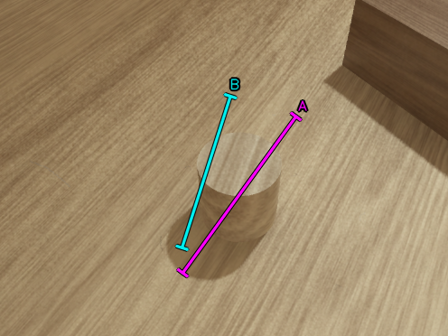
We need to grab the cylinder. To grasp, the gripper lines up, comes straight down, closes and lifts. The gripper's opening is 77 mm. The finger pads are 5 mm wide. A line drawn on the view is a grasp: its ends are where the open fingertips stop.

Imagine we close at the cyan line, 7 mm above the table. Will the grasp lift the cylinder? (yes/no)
no
